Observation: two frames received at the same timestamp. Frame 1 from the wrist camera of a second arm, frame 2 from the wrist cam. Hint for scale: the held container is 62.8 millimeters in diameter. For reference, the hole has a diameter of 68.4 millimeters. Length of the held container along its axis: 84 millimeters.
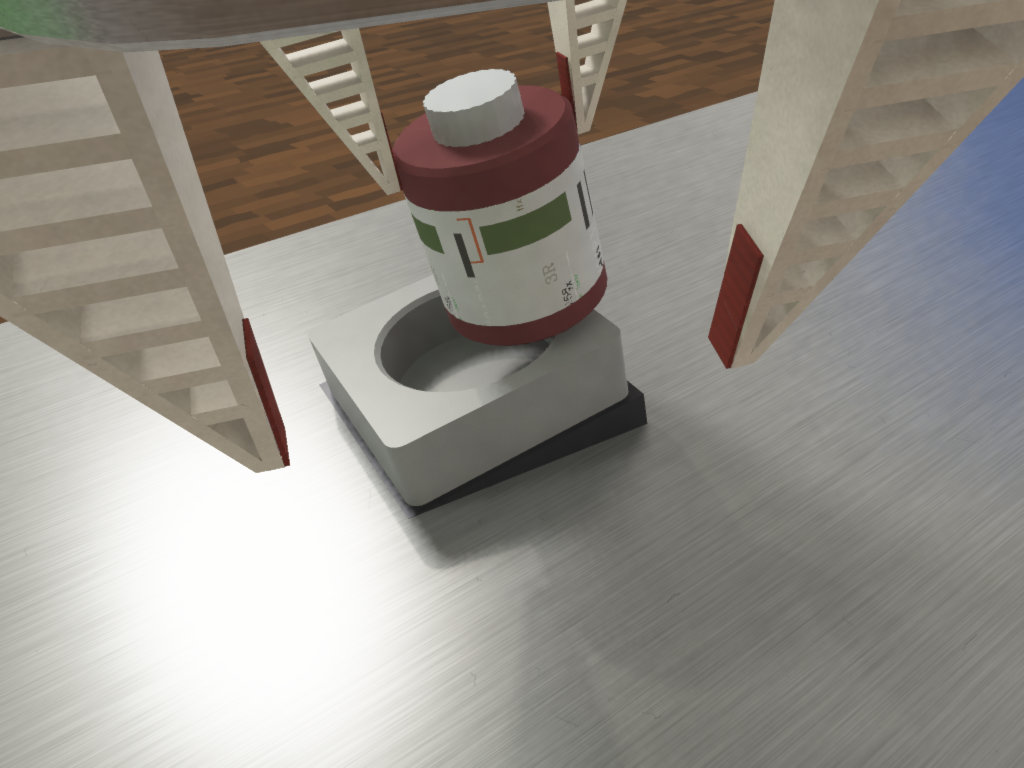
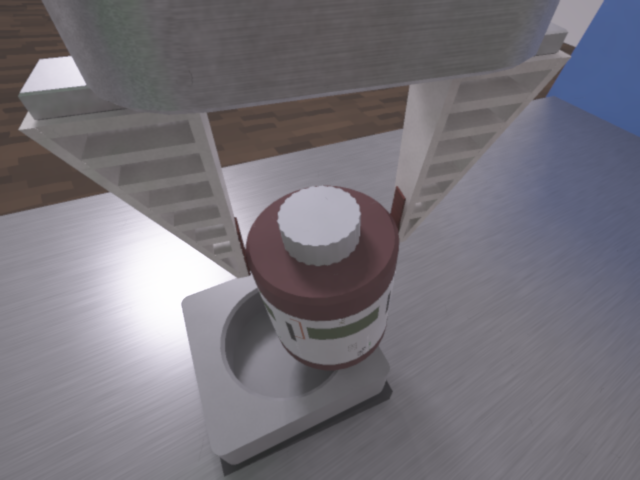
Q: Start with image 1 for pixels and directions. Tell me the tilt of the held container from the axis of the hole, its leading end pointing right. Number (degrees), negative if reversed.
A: 4

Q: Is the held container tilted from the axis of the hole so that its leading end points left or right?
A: Right

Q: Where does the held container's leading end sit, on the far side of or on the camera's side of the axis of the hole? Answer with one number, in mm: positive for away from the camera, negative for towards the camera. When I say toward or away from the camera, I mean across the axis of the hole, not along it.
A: 7

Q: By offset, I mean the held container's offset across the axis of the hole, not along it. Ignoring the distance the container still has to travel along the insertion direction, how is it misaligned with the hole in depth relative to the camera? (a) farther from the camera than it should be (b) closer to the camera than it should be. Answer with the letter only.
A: a

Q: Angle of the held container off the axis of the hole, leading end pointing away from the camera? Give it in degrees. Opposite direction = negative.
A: 1
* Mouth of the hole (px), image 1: (465, 331)
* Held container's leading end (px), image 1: (527, 297)
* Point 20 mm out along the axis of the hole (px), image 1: (454, 287)
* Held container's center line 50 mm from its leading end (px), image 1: (495, 182)
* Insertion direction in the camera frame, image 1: [0.18, 0.77, 0.61]
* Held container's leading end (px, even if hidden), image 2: (330, 316)
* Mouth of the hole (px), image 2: (285, 333)
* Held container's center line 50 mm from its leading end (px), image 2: (324, 265)
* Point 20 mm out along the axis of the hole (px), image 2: (281, 316)
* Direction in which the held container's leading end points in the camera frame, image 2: [0.07, 0.62, 0.78]
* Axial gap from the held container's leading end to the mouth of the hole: 4 mm
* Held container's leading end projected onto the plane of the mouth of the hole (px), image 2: (330, 319)
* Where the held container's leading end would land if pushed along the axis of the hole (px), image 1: (529, 306)

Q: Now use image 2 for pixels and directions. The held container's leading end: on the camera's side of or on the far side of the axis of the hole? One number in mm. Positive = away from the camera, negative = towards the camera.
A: 5

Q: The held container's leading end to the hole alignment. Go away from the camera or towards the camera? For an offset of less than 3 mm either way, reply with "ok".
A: Towards
